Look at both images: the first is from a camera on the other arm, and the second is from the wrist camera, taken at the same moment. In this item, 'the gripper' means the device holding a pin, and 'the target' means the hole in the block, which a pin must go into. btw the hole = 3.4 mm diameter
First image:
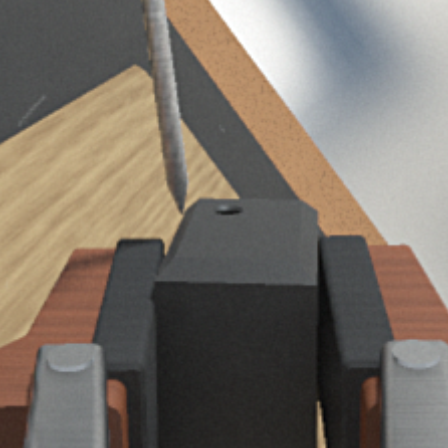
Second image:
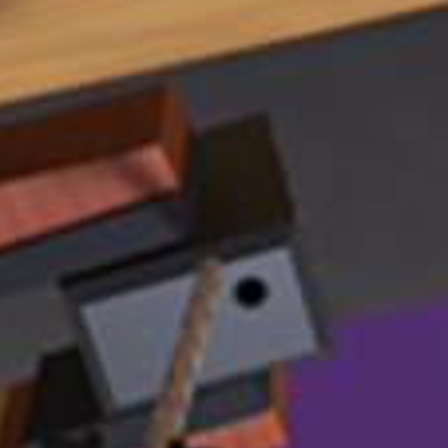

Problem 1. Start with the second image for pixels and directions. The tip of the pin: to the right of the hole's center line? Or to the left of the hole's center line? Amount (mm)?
left, 3.3 mm
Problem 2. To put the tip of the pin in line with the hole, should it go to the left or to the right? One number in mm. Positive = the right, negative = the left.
3.3
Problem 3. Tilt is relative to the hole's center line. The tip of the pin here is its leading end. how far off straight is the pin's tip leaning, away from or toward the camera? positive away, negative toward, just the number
+5°
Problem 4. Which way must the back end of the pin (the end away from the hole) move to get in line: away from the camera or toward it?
Away from the camera
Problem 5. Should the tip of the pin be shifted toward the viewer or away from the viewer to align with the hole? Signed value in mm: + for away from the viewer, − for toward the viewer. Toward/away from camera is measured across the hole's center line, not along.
5.2
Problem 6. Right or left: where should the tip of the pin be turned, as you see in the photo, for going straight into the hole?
left
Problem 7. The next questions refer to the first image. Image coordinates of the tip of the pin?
(181, 213)
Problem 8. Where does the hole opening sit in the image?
(227, 210)
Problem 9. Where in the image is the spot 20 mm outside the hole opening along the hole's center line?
(226, 54)
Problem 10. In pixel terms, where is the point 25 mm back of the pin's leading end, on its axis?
(155, 22)
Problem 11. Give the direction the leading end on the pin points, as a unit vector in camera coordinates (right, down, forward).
[0.12, 0.97, 0.23]
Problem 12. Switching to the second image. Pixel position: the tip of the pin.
(214, 258)
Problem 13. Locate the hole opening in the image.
(250, 292)
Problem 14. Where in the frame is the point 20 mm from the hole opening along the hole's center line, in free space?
(268, 379)
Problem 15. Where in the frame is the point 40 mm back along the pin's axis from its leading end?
(166, 425)
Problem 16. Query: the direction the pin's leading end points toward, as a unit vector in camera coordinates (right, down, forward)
[0.16, -0.37, 0.91]
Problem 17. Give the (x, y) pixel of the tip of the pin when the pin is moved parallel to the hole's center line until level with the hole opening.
(213, 257)
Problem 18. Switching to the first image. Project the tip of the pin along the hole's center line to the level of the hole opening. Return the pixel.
(181, 215)
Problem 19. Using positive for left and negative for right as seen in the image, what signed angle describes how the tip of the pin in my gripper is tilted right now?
-6°
